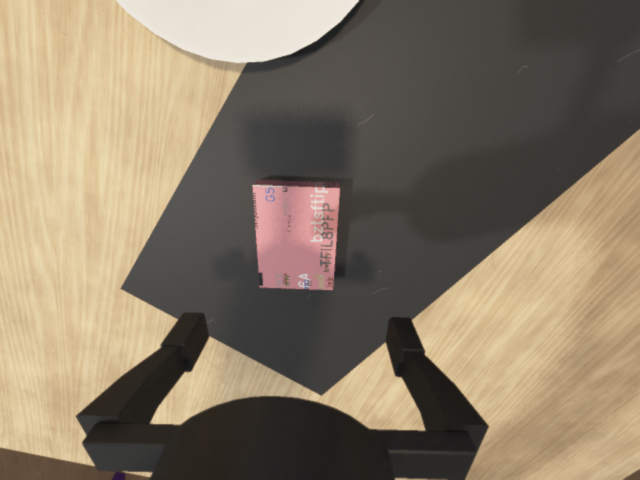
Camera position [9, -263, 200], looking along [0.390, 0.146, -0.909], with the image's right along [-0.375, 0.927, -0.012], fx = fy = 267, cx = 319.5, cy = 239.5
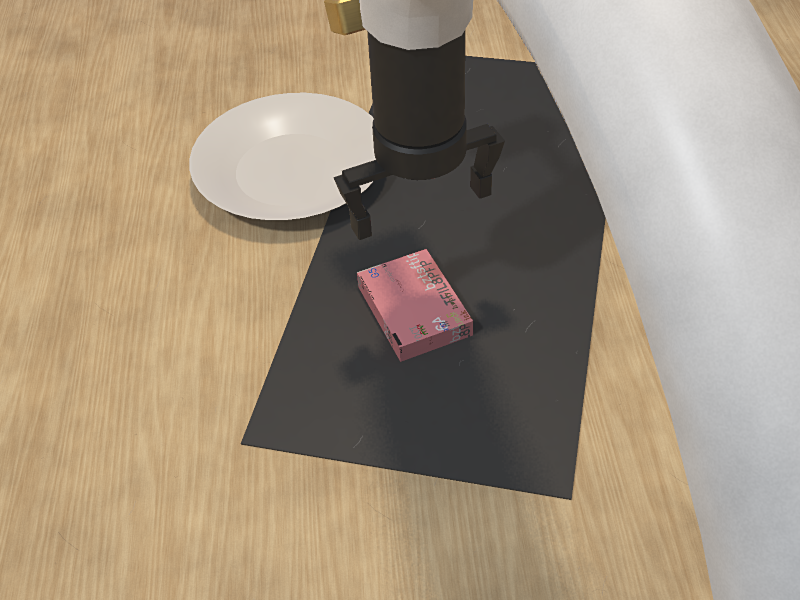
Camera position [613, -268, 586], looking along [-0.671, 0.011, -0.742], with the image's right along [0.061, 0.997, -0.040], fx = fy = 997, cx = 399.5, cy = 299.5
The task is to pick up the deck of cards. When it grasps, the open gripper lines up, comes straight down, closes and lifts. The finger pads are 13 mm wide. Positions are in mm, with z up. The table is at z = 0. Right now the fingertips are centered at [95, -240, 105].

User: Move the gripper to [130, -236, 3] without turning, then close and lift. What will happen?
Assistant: It's held firmly, and lifts cleanly.

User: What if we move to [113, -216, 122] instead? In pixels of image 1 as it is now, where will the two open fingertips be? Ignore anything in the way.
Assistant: [236, 399] and [423, 403]

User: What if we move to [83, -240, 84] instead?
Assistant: [227, 281] and [389, 285]

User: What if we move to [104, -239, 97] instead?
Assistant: [211, 328] and [376, 332]

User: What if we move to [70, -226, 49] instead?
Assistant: [273, 241] and [406, 244]
